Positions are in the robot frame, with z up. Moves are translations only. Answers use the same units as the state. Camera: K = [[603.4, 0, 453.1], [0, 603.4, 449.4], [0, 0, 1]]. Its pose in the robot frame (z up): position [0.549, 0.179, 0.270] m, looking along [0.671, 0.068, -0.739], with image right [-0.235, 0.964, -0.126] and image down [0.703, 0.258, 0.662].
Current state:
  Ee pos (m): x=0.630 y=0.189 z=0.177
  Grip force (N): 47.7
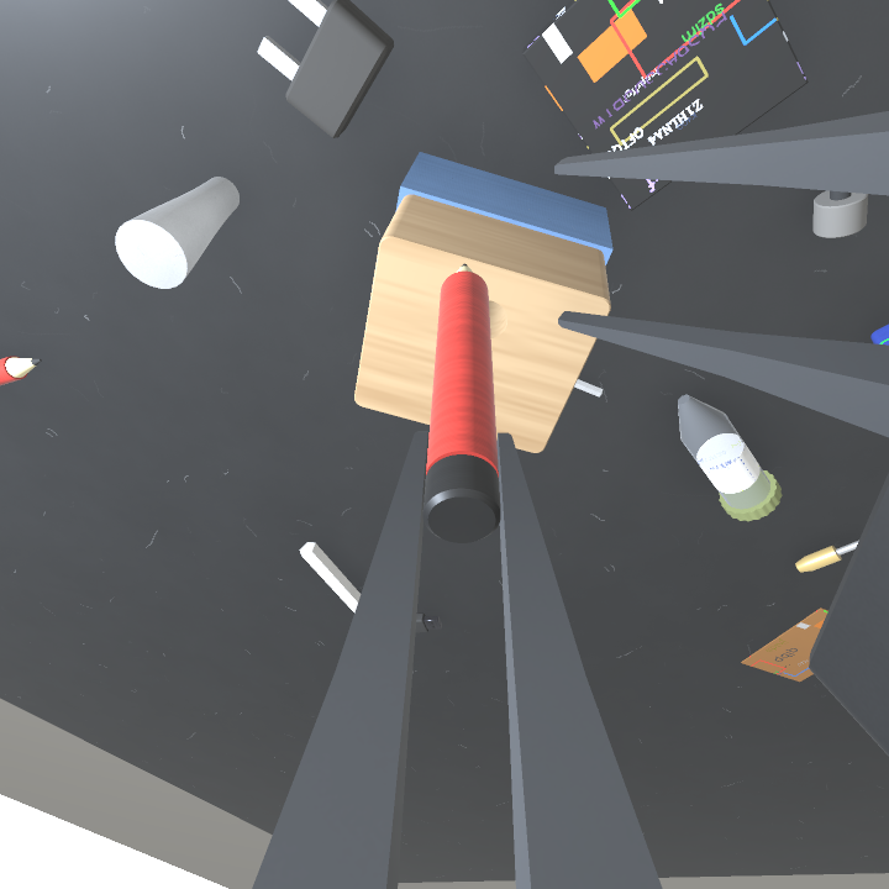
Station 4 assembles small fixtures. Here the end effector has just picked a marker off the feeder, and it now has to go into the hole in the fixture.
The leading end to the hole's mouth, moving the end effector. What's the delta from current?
x=0.020 y=0.012 z=-0.006

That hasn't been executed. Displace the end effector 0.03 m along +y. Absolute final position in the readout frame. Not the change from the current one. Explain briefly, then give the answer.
Now at x=0.630 y=0.189 z=0.177
Move by x=0.000 y=0.030 z=0.000
x: 0.630 + 0.000 = 0.630
y: 0.189 + 0.030 = 0.219
z: 0.177 + 0.000 = 0.177
=> x=0.630 y=0.219 z=0.177

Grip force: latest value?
47.7 N
